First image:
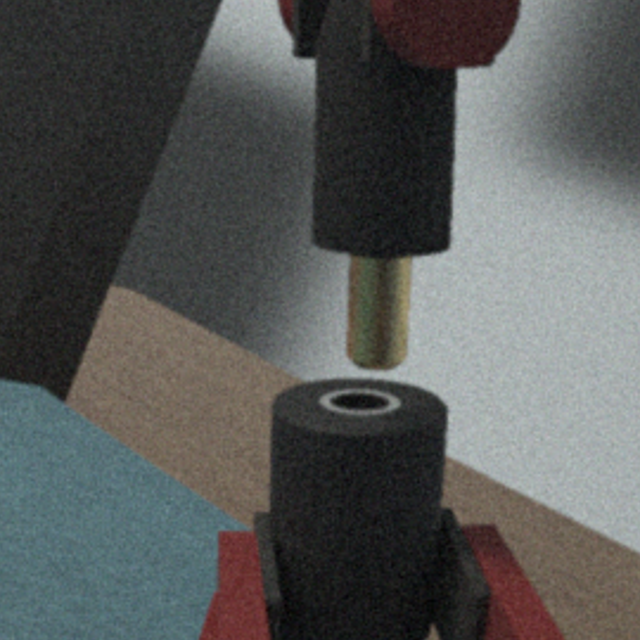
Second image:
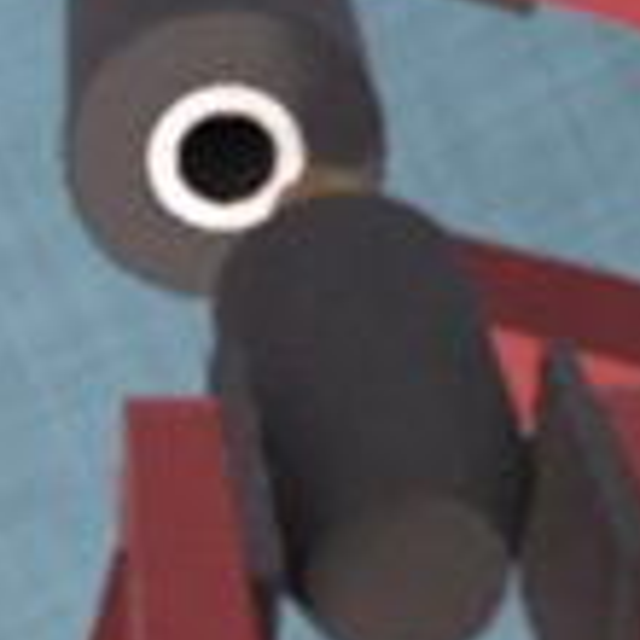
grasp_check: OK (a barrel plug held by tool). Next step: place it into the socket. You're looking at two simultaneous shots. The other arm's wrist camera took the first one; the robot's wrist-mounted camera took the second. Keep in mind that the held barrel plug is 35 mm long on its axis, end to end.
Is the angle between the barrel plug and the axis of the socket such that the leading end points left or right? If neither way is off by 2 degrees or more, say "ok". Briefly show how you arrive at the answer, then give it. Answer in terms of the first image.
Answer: Leading end at [375, 364]
20 mm back along its center line: [384, 140]
If it were straight, that would be at [382, 140]
The difference has a component of 2.4 px right
At about 11.56 px/mm, that's 2.4 / 11.56 = 0.2 mm
Its tail end leans asin(0.2 / 20) = 1° that way, so its leading end points left
=> ok

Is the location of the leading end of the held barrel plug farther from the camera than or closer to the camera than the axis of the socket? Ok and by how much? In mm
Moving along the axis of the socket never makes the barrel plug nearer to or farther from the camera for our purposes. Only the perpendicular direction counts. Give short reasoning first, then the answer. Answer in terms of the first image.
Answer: The first image: leading end at [375, 364], socket at [360, 402]
The second image: leading end at [318, 212], socket at [226, 157]
Let g be the gap along the axis, d the offset away from the first image's camera, and s the offset to the right in the first image
s ≈ 1.3 mm
In the first image it looks 3.4 mm out along the axis: 0.95 g + 0.31 d = 3.4
In the second image it looks 4.2 mm across the axis (right is positive): -0.8 d + 0.6 s = 4.2
Solving: g = 5.0 mm, d = -4.3 mm
=> closer, 4.3 mm
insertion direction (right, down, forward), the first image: [0.00, 0.99, 0.14]
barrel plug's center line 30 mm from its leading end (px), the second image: [392, 516]
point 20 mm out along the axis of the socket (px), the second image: [248, 333]
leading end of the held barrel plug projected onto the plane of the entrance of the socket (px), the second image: [310, 173]
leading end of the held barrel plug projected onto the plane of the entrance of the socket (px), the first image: [373, 417]

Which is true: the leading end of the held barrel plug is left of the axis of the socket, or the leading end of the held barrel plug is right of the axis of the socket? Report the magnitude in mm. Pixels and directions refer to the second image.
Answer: right, 4.1 mm

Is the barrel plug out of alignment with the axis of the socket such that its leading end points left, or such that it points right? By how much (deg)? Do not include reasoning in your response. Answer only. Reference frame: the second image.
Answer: left, 1 degree

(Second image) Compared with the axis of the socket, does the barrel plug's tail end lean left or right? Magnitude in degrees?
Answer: right, 1 degree
